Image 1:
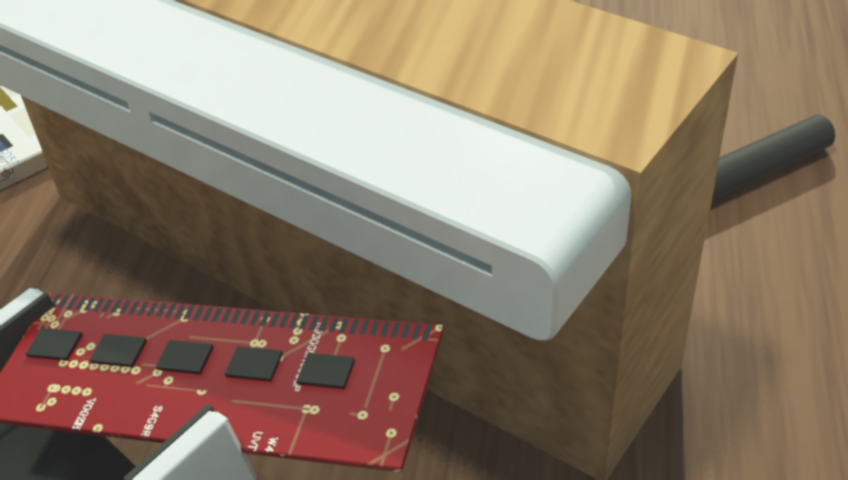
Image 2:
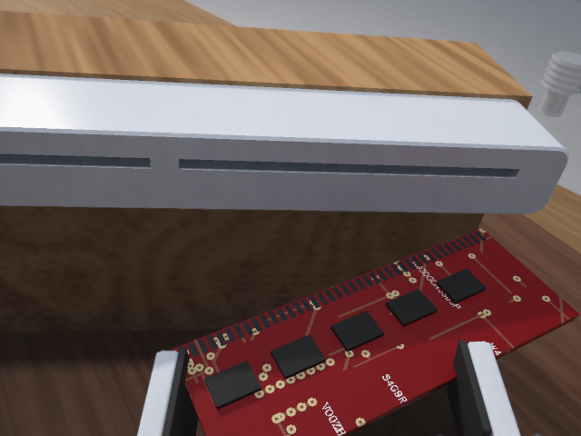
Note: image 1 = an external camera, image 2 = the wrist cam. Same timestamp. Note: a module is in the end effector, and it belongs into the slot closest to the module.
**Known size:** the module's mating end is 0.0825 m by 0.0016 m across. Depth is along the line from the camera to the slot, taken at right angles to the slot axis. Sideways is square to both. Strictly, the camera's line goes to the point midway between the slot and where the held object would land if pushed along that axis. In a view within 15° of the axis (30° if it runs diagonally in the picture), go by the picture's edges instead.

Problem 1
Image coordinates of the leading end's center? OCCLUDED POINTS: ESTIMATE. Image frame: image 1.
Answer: [237, 310]

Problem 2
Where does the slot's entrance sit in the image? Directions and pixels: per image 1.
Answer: [305, 187]

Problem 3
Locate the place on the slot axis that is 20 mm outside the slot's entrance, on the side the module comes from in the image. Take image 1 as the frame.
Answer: [235, 250]

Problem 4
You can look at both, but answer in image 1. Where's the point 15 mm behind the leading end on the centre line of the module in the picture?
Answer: [209, 371]

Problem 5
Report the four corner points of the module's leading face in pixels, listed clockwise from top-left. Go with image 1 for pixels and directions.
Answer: [59, 293], [432, 323], [434, 329], [62, 298]

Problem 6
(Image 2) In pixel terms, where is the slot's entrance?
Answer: [356, 169]

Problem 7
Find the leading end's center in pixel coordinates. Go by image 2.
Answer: [344, 283]

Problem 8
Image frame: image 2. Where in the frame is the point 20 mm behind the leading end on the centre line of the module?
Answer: [395, 349]

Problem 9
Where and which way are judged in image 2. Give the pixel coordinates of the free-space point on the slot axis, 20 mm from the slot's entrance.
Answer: [376, 221]

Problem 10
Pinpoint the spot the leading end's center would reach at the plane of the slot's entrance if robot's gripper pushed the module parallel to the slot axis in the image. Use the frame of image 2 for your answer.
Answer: [330, 228]

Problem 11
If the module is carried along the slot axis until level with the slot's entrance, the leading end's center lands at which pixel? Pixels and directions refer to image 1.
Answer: [303, 247]

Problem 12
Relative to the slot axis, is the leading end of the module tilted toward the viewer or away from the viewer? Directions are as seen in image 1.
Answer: Away

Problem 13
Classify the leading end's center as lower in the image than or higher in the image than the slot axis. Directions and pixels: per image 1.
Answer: Lower

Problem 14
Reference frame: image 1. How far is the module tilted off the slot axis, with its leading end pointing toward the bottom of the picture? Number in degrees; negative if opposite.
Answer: -17

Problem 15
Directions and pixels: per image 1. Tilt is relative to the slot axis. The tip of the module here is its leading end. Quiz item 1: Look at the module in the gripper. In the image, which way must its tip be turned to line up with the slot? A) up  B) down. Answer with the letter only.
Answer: B

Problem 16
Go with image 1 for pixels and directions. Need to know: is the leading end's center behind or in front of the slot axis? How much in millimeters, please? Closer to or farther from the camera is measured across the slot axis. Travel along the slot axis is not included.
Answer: 16.7 mm behind

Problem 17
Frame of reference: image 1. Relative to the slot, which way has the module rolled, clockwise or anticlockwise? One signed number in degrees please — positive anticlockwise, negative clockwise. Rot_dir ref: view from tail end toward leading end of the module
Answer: 6

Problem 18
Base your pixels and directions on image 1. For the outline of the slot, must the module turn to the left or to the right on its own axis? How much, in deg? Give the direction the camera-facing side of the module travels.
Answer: 6 deg right

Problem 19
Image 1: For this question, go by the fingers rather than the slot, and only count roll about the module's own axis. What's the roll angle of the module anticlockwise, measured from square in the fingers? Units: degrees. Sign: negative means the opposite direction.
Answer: -5
